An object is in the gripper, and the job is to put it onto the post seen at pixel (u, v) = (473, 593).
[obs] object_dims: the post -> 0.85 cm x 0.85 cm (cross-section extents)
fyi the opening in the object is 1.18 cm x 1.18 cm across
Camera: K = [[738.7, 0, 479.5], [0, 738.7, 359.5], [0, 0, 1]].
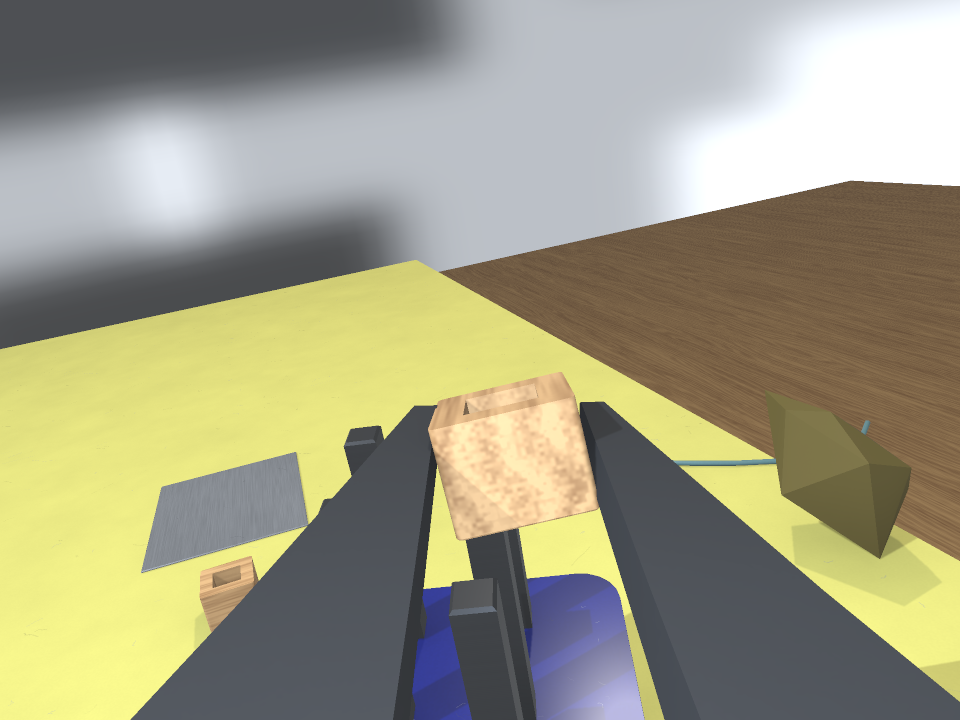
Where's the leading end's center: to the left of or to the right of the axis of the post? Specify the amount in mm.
right, 11.6 mm
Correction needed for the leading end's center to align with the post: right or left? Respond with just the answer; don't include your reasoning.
left
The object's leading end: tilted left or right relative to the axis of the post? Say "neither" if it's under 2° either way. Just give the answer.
right
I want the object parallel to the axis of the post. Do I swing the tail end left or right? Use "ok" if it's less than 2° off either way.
right
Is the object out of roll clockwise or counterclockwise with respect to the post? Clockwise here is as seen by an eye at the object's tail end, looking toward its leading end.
counterclockwise
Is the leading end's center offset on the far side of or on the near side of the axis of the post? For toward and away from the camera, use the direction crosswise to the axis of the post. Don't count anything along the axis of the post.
near side
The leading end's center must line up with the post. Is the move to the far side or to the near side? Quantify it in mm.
far side, 4.1 mm
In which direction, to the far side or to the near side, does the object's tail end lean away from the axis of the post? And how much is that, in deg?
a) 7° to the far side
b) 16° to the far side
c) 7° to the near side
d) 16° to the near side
b
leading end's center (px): [525, 501]
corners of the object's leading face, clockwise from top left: [462, 494], [583, 466], [601, 509], [456, 542]
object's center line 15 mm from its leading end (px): [504, 413]
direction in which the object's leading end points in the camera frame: [0.24, 0.96, 0.14]
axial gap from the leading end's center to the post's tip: 20.3 mm
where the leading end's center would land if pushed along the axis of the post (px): [540, 597]
